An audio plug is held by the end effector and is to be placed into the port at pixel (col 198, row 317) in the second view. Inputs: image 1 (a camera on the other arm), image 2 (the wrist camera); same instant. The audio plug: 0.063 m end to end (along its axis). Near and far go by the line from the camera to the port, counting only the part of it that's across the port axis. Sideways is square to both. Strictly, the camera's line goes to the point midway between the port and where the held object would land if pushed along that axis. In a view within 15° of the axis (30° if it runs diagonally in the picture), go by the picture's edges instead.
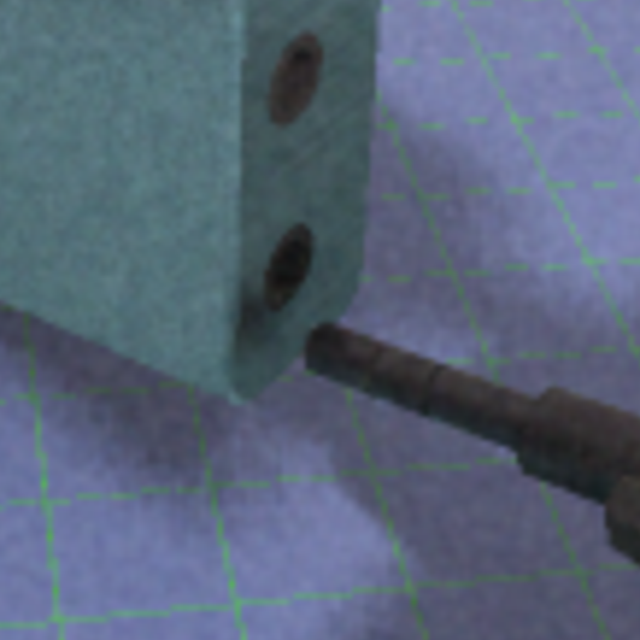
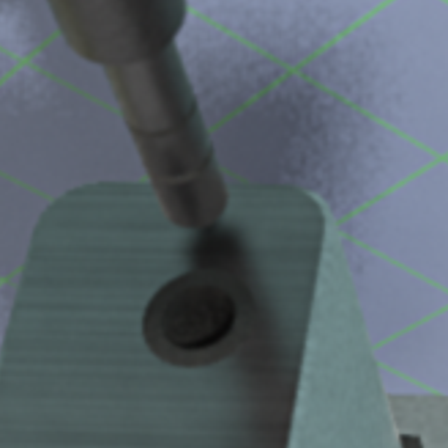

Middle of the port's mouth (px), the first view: (288, 267)
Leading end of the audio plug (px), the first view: (313, 344)
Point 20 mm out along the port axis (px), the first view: (442, 329)
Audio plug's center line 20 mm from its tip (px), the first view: (461, 400)
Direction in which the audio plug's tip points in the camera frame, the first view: [-0.79, -0.28, 0.54]
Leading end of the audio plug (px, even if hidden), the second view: (196, 204)
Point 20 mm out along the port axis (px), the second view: (143, 189)
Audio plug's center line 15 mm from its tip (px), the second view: (163, 115)
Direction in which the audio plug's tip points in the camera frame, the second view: [0.03, 0.49, 0.87]
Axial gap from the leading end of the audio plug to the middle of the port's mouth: 3.0 mm
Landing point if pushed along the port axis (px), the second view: (204, 222)
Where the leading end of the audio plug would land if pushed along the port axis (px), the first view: (291, 335)

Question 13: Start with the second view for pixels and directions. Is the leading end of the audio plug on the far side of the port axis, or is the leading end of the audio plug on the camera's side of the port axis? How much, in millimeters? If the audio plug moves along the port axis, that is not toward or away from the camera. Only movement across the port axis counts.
9.9 mm to the far side

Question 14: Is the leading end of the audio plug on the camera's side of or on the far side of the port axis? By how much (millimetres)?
9.9 mm to the far side

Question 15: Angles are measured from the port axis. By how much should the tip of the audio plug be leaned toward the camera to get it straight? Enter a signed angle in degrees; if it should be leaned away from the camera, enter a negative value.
6°

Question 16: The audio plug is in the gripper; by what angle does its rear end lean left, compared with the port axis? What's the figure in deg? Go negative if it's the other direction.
0

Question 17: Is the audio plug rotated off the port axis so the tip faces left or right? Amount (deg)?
0°

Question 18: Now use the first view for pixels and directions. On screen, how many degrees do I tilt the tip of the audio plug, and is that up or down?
2°, up

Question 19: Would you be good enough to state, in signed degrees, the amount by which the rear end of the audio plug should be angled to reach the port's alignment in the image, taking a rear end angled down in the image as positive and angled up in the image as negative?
+2°
